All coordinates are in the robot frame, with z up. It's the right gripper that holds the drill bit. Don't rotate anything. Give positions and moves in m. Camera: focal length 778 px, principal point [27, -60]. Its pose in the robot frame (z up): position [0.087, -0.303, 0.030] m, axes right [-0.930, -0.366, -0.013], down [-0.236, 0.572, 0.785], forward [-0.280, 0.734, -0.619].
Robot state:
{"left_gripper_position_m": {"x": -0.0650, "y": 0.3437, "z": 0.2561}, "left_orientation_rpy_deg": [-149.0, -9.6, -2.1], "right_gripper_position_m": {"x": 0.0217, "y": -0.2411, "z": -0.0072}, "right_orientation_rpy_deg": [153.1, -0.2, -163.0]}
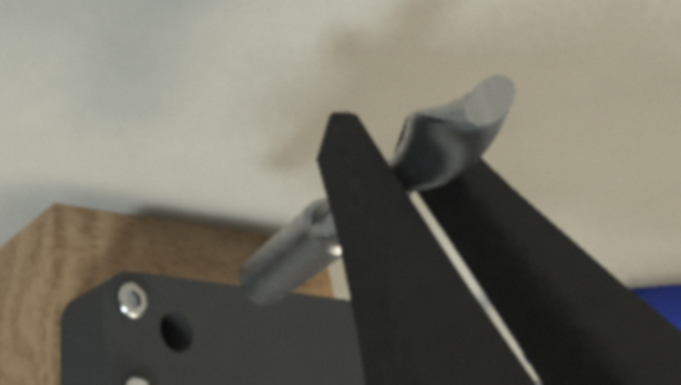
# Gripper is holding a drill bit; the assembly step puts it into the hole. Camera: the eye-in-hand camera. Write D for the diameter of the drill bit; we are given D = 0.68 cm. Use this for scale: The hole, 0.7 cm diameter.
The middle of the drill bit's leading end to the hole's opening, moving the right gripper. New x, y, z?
{"x": 0.0164, "y": -0.2069, "z": -0.0072}
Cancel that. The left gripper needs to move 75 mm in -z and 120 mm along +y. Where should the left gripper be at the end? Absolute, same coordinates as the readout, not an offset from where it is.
{"x": -0.0650, "y": 0.4637, "z": 0.1811}
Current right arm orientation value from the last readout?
[153.1, -0.2, -163.0]
